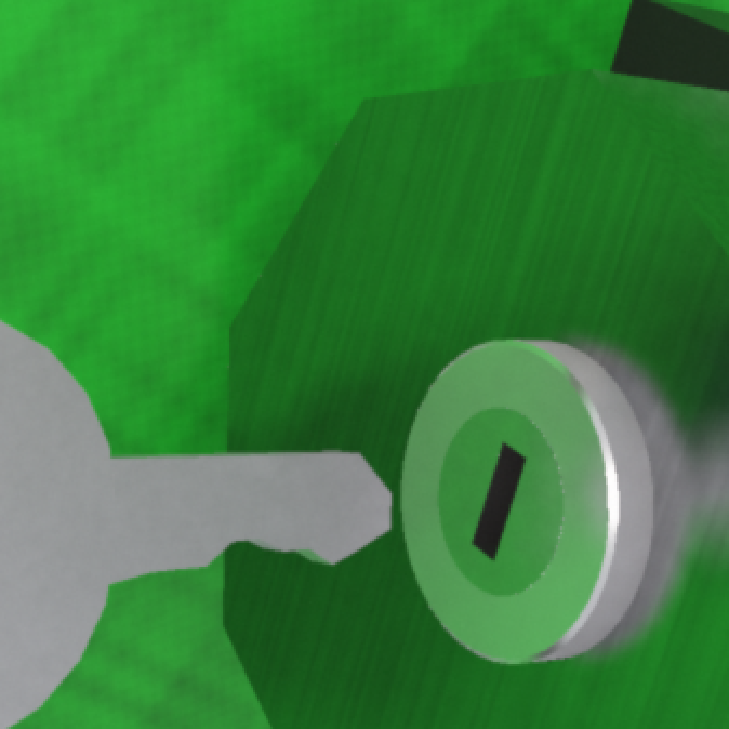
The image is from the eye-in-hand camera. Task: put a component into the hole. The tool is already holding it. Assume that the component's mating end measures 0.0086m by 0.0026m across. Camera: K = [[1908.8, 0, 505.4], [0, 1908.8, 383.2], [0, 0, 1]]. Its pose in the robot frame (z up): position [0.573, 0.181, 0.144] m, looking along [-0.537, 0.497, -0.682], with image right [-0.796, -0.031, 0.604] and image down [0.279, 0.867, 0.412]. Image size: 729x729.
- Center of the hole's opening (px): (499, 501)
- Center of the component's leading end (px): (379, 509)
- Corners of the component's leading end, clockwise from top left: (369, 491), (391, 493), (390, 528), (368, 525)
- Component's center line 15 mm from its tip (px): (206, 517)
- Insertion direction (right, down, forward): [0.75, 0.01, 0.67]
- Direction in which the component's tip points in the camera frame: [0.75, 0.01, 0.67]
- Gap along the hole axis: 11.1 mm
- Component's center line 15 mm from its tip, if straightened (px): (206, 517)
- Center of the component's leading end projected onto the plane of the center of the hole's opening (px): (492, 504)

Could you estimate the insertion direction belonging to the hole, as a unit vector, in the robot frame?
[-0.95, 0.31, 0.00]

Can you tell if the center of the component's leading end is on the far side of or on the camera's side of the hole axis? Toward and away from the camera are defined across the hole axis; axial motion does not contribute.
Far side

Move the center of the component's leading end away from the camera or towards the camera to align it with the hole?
Towards

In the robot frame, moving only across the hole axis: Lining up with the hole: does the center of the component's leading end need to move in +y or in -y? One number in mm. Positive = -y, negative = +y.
0.5

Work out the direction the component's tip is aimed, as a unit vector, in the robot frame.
[-0.95, 0.31, 0.00]

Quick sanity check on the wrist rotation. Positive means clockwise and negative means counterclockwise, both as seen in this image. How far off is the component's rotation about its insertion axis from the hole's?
-22°

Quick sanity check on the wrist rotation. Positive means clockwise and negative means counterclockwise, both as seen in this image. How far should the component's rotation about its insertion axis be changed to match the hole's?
22°

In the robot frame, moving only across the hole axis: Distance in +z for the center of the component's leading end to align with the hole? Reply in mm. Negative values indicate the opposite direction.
0.6
